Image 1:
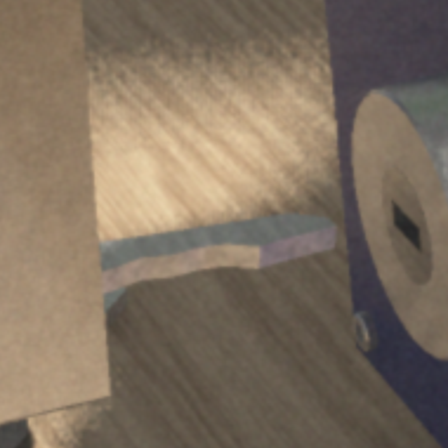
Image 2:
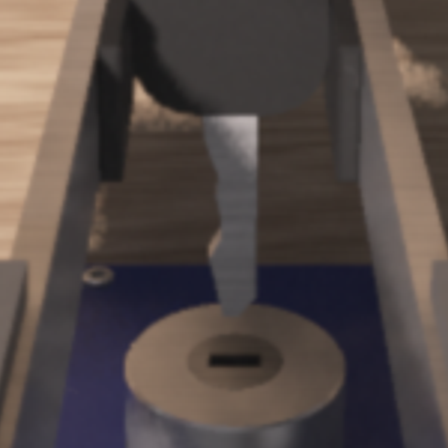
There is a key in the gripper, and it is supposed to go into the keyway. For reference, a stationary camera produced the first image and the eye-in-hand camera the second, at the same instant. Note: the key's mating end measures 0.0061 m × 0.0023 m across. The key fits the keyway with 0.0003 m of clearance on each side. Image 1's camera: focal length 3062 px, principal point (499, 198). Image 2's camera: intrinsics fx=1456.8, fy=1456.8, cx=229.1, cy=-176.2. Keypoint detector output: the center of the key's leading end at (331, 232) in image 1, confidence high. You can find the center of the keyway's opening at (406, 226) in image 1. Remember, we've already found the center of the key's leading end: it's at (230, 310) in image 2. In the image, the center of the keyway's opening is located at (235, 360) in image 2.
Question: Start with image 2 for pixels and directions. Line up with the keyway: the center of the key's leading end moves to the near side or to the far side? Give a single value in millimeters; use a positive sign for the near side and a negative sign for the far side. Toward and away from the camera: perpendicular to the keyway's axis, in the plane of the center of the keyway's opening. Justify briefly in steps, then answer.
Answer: Image 2: tip at (230, 310), keyway at (235, 360)
Image 1: tip at (331, 232), keyway at (406, 226)
Let g be the gap along the axis, d the offset away from image 2's camera, and s the offset to the right in image 2
s ≈ -0.5 mm
In image 2 it looks 5.7 mm out along the axis: 0.84 g + 0.54 d = 5.7
In image 1 it looks -1.4 mm across the axis (down is positive): 0.85 d - 0.53 s = -1.4
Solving: g = 8.0 mm, d = -2.0 mm
Answer: -2.0

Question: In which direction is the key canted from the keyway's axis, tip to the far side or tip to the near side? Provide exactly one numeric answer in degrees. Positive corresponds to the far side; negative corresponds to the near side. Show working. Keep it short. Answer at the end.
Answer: If it were straight, the key would be seen about 59° from end-on
It's seen about 51° from end-on
Its back end leans 59 - 51 = 8° to the near side, so its tip points to the far side
Answer: 8
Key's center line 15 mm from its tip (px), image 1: (186, 255)
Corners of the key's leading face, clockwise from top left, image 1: (328, 218), (336, 226), (335, 247), (327, 239)
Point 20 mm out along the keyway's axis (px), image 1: (216, 280)
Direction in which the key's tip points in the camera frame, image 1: [0.90, -0.14, 0.42]
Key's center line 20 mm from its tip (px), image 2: (230, 171)
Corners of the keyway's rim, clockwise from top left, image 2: (208, 354), (261, 354), (262, 367), (208, 367)
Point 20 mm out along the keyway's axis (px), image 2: (235, 214)
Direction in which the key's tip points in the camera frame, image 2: [0.00, 0.94, 0.34]
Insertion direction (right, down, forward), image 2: [0.00, 0.98, 0.21]
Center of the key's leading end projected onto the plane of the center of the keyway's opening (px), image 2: (230, 369)
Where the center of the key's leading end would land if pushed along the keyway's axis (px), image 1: (407, 211)

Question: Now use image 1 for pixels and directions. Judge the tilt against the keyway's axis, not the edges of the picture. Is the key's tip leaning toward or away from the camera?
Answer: It's leaning away from the camera.

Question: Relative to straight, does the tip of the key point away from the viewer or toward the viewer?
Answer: away
